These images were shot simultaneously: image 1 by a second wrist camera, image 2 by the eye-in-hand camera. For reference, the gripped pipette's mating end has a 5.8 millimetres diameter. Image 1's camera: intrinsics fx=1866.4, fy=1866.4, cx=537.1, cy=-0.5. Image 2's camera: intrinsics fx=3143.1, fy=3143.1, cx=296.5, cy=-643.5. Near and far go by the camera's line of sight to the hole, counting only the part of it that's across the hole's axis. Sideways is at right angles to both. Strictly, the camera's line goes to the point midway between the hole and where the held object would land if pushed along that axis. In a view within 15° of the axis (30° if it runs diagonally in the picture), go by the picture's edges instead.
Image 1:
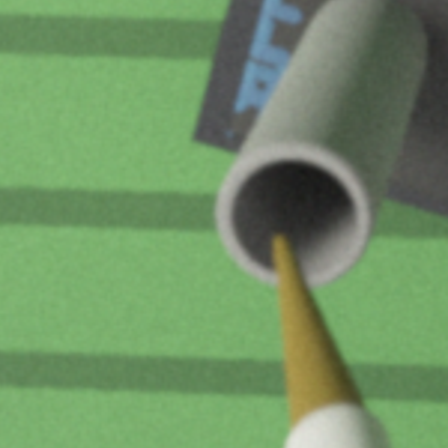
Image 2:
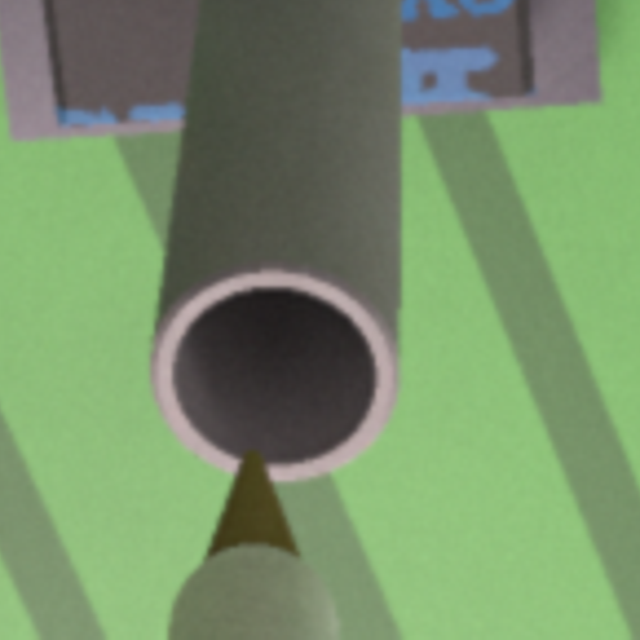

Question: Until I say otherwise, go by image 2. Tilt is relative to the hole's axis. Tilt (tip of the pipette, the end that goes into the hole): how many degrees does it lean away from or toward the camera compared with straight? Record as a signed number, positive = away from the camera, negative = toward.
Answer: 20°
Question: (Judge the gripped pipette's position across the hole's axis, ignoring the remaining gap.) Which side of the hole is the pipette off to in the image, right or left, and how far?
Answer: Left, 0.8 mm
